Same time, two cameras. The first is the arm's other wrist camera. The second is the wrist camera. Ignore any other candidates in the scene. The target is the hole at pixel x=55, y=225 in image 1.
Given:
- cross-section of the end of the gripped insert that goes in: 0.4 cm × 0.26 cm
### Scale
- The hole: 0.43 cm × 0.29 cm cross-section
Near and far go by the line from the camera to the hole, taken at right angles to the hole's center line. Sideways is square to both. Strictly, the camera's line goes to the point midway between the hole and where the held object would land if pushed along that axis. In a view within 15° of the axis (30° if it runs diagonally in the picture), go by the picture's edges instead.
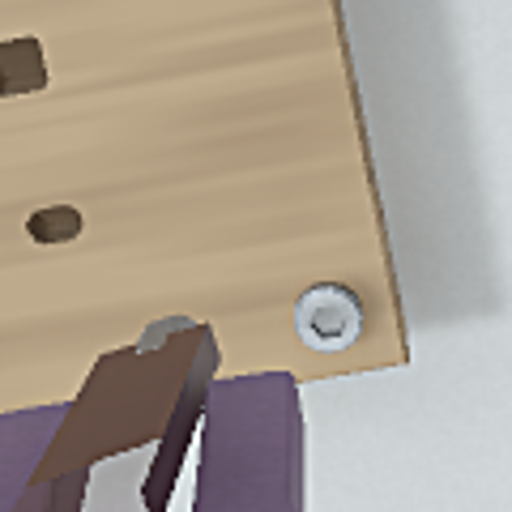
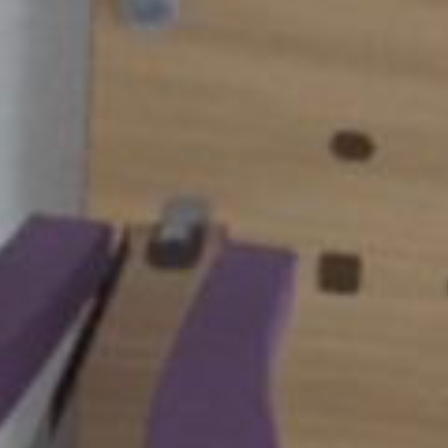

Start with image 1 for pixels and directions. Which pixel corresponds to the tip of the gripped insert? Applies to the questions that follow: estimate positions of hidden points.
(170, 335)

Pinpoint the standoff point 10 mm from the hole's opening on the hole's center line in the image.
(40, 271)

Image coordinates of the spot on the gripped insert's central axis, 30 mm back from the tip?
(101, 484)

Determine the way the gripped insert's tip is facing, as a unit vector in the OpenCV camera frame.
[0.11, -0.13, 0.99]

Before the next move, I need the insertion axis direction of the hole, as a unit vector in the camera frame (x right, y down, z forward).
[0.05, -0.26, 0.96]

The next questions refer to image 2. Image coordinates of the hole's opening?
(351, 146)

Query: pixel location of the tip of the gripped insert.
(188, 209)

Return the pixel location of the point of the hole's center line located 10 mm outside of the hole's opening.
(342, 174)

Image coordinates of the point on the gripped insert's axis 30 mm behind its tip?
(114, 414)

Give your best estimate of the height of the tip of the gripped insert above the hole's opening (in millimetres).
26.5 mm

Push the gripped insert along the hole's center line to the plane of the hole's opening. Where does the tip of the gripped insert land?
(237, 129)

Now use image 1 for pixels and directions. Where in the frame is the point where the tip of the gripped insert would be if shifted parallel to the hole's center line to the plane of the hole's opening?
(191, 203)

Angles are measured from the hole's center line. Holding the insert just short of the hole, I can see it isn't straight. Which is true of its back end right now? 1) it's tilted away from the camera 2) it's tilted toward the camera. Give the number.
2

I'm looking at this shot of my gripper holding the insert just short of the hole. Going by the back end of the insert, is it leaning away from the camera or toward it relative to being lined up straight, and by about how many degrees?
Toward the camera, 6°

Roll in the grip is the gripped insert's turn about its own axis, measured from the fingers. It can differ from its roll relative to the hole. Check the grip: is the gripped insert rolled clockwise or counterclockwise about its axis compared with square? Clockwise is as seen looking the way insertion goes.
counterclockwise

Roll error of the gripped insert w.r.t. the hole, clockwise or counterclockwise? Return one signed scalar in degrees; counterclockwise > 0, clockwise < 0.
7

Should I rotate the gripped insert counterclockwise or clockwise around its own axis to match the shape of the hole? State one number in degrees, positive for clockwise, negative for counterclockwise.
7

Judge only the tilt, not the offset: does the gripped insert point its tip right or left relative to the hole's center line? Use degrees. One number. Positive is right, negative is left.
5

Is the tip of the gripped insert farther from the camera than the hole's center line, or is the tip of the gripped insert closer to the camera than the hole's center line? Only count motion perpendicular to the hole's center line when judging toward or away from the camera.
closer

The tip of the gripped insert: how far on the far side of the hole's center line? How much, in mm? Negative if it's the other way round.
-4.4
